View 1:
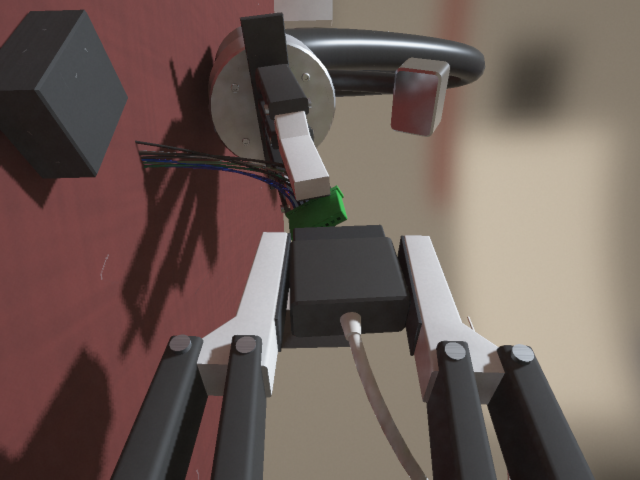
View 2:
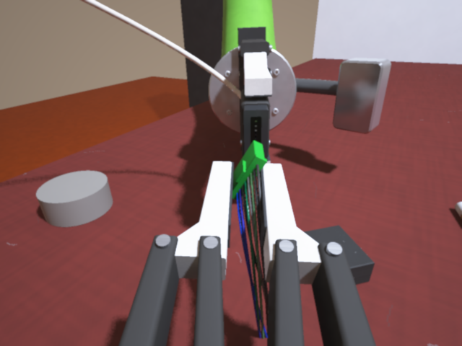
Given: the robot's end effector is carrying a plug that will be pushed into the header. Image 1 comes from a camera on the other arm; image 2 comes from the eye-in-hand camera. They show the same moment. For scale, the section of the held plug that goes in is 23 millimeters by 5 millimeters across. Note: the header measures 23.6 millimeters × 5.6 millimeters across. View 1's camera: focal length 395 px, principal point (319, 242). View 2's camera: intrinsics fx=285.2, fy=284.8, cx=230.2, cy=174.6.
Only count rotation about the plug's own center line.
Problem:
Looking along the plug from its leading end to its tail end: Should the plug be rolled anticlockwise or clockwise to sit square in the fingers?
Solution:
clockwise
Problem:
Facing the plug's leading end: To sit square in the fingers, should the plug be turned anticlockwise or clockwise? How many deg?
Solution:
26° clockwise
